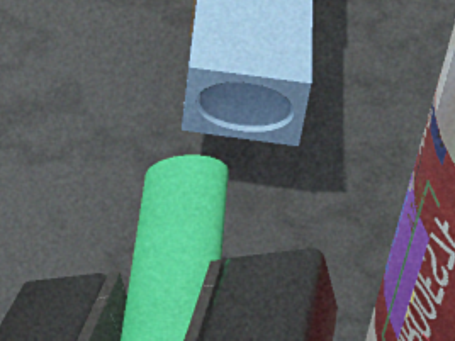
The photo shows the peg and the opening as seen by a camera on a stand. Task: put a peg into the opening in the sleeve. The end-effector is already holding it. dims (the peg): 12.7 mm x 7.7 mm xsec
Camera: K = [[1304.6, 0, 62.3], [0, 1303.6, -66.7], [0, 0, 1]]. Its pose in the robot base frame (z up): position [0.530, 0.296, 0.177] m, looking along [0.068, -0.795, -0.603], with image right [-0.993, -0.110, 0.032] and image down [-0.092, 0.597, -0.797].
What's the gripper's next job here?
Turn the peg 23° clockwise, as seen from its back end. Move the peg 7.9 mm to the right and 2.1 mm away from the viewer. Then guide it straight in.
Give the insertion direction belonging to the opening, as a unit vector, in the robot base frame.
[-0.05, -1.00, 0.00]
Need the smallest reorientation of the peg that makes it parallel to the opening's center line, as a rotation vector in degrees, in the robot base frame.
[-1, 0, 0]
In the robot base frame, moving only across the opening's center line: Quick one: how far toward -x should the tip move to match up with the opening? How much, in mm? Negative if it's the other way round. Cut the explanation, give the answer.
+7.9
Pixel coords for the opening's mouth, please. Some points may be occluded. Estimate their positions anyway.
(244, 107)
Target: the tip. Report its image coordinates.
(187, 170)
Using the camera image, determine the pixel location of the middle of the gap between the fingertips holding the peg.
(174, 298)
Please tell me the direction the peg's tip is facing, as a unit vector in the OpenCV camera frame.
[0.16, -0.57, 0.80]
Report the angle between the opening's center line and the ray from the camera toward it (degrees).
44°
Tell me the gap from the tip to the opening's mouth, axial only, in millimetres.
16.8 mm
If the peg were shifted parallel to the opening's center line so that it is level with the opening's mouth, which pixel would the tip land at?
(195, 92)
